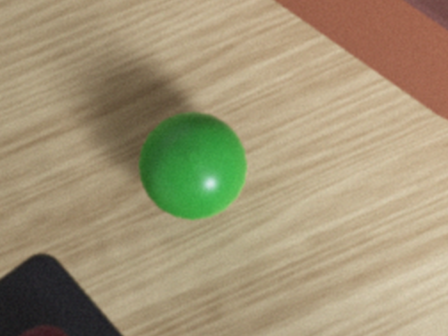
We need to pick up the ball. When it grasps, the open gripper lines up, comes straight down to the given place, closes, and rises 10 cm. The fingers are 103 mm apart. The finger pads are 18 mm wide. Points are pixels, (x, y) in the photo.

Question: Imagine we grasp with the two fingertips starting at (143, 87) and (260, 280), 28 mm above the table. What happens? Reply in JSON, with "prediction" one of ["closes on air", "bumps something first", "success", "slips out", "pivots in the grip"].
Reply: {"prediction": "success"}
